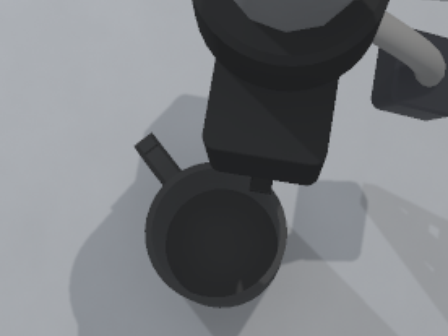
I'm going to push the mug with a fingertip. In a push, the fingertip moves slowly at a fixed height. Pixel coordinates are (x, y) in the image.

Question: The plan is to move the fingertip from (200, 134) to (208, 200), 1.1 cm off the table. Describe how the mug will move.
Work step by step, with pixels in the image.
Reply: In the image, it goes mostly down.
The center of mass is at (212, 230). Projected to the push's height, it's at (214, 235).
The push's line passes through the center of mass.
Pushing down, through the center of mass, slides it with almost no turn.
Answer: It slides along with almost no turn.
